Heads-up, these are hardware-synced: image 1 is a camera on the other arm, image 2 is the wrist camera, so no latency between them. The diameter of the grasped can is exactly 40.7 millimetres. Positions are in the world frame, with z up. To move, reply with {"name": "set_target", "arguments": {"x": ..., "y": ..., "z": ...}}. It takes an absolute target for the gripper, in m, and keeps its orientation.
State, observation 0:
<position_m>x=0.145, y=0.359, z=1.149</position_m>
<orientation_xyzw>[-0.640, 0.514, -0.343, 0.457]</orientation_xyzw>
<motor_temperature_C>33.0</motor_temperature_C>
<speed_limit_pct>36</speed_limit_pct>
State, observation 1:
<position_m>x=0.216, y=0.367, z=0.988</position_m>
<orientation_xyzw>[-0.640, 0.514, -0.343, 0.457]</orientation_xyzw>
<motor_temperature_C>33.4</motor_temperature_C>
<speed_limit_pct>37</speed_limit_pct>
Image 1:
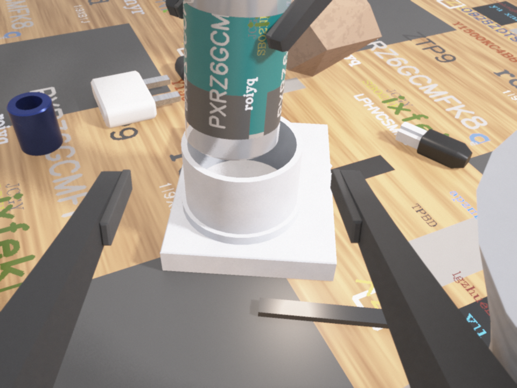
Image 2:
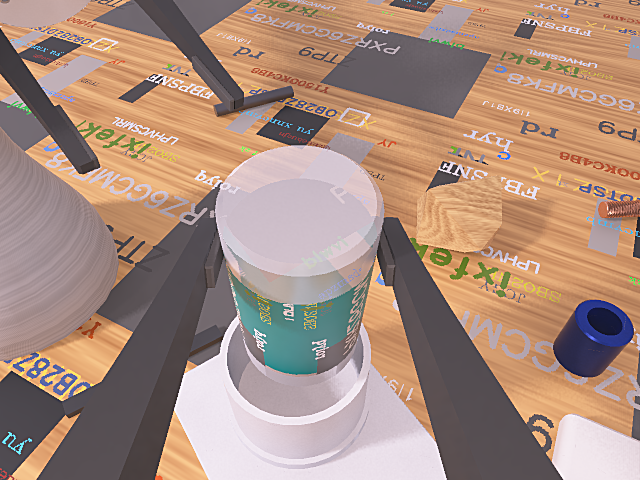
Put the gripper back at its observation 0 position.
{"name": "set_target", "arguments": {"x": 0.145, "y": 0.359, "z": 1.149}}
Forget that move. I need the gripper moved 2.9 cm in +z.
{"name": "set_target", "arguments": {"x": 0.216, "y": 0.367, "z": 1.017}}
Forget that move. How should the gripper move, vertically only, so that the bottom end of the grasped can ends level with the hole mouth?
{"name": "set_target", "arguments": {"x": 0.216, "y": 0.367, "z": 0.984}}
